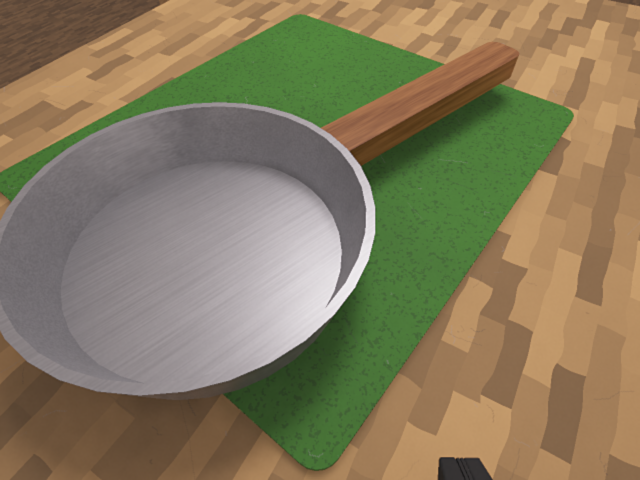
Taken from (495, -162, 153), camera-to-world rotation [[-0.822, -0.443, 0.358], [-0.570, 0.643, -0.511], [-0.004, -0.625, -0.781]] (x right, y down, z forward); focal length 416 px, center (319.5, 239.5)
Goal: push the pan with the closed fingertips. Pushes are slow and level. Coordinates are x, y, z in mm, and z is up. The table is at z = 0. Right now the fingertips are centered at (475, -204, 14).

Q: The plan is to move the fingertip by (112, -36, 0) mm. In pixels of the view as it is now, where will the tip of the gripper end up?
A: (249, 231)

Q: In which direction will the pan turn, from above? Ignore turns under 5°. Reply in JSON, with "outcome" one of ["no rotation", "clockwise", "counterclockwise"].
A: {"outcome": "no rotation"}
